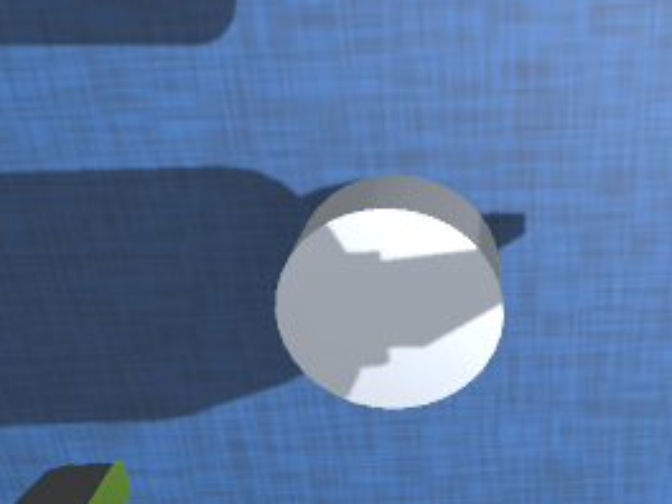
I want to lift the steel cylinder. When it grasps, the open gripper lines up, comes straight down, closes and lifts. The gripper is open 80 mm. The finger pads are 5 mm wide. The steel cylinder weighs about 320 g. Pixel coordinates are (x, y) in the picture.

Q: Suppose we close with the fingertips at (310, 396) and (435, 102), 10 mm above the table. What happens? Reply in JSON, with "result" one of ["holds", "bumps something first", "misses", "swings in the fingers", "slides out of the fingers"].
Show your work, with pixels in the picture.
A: Way in: clear.
The fingers overlap it by 12 mm from their tips.
Width at the pads: 46 mm
Once gripped, the pads press on it about 15° from head-on.
Weight: about 320 g
Center of mass: (394, 290), 8 mm horizontally from the middle of where it's gripped
The pads can hold that.
Answer: {"result": "holds"}
